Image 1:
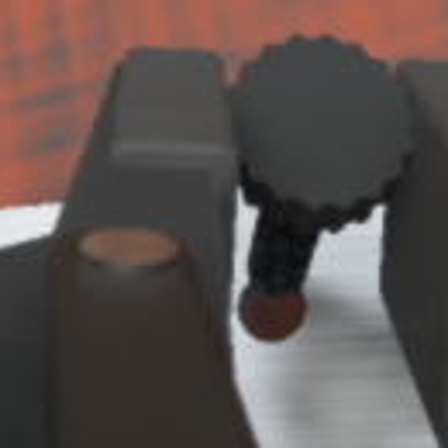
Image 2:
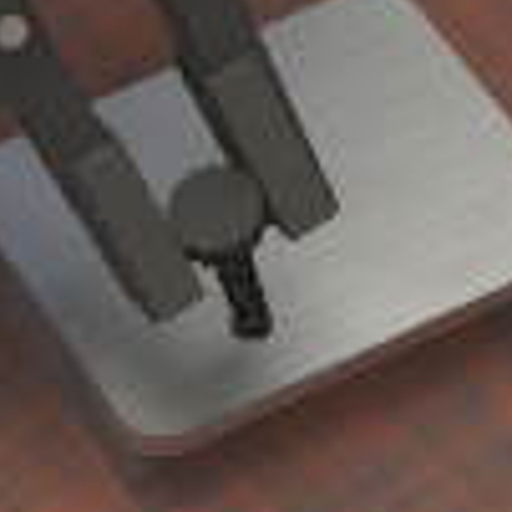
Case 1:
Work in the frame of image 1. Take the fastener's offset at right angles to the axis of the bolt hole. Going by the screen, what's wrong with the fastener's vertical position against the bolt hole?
It's high
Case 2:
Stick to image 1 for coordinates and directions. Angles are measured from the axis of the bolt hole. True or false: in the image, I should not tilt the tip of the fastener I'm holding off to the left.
True
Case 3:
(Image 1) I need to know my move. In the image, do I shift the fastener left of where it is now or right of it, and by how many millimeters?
Left of it, 2.1 mm
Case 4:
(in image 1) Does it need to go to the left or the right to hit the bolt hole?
left
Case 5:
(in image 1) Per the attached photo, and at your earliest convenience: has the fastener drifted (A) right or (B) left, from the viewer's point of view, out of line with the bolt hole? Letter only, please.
A
